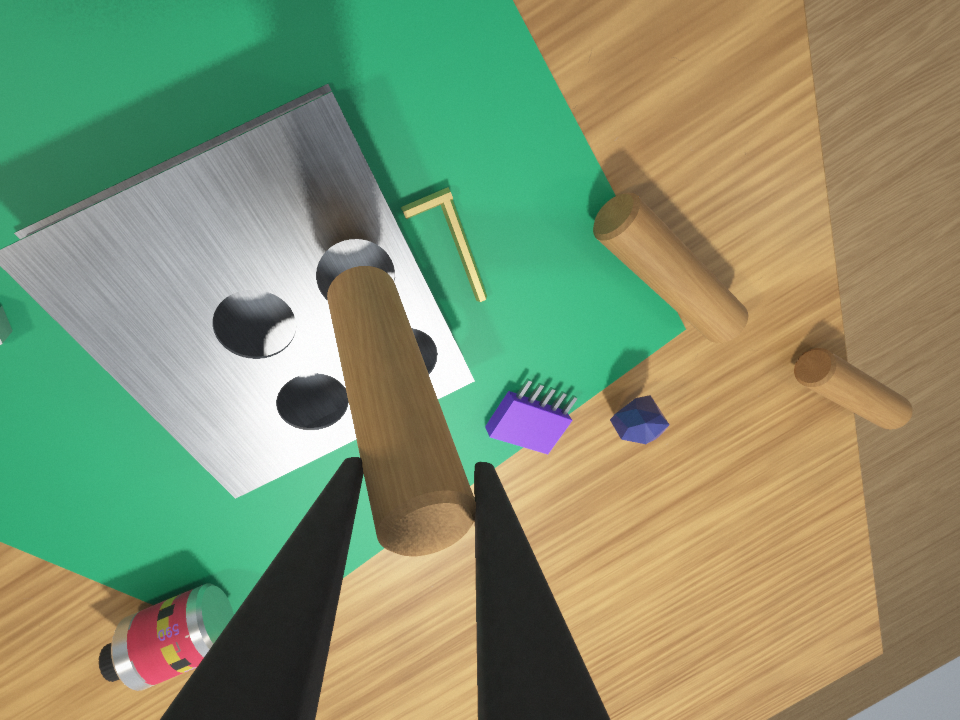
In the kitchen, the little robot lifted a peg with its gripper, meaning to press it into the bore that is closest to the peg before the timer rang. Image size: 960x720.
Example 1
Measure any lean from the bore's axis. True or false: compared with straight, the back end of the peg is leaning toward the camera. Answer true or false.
false

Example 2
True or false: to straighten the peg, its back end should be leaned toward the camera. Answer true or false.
true

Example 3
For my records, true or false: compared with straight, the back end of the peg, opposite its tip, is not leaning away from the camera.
False

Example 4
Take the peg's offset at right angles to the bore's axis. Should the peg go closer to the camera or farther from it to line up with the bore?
Farther

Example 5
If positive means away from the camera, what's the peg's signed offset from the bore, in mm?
-1.7 mm
